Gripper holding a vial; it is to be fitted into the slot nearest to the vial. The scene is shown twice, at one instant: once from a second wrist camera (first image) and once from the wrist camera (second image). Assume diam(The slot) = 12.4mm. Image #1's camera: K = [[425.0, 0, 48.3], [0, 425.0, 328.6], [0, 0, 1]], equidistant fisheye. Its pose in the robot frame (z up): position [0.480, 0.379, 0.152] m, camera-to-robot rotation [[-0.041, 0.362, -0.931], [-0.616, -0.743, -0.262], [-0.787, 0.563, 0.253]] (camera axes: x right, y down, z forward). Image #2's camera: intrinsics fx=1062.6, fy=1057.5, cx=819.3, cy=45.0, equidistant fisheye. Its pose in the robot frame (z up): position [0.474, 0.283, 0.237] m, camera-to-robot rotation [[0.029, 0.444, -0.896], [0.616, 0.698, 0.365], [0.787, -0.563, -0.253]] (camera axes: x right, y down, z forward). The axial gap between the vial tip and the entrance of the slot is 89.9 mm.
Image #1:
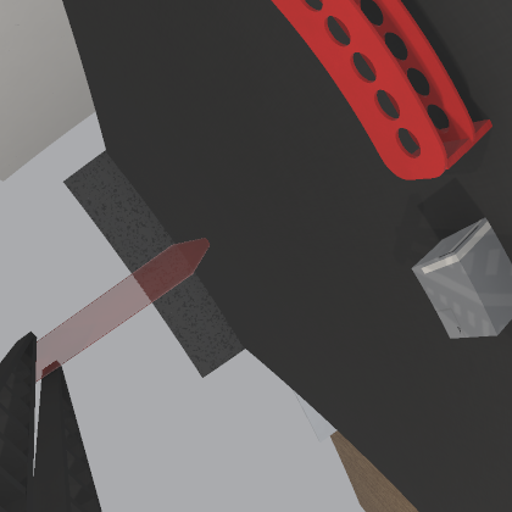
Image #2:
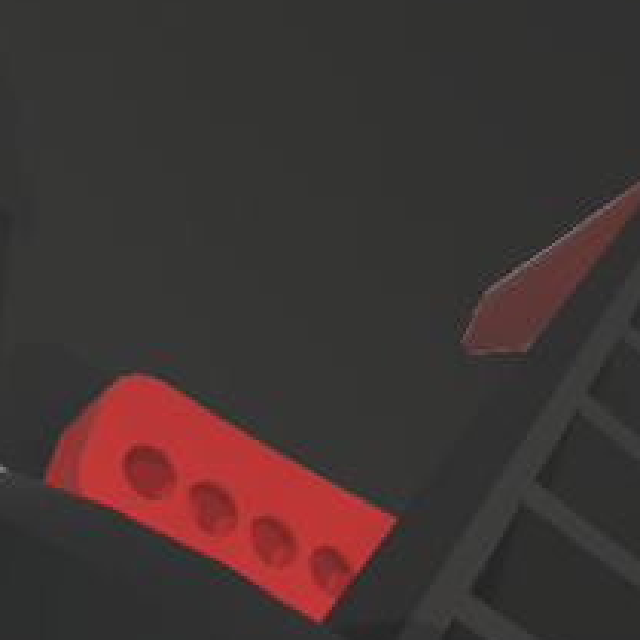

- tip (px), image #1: (207, 241)
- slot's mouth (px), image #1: (386, 105)
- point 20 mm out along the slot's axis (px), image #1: (354, 129)
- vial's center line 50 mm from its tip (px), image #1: (75, 334)
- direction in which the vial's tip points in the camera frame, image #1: [0.79, -0.56, -0.25]
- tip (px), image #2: (468, 345)
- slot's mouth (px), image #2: (212, 508)
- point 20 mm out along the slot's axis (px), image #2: (257, 478)
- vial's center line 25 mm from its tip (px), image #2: (579, 270)
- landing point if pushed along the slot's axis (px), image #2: (205, 520)
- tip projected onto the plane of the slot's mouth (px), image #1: (393, 105)
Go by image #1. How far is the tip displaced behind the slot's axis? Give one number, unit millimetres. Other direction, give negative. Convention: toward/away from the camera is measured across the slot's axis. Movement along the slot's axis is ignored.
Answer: -3.5
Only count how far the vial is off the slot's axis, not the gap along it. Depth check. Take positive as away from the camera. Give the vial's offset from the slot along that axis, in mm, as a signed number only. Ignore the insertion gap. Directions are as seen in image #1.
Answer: -3.5
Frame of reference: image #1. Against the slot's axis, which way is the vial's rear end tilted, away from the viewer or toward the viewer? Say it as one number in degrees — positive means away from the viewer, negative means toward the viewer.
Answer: 0
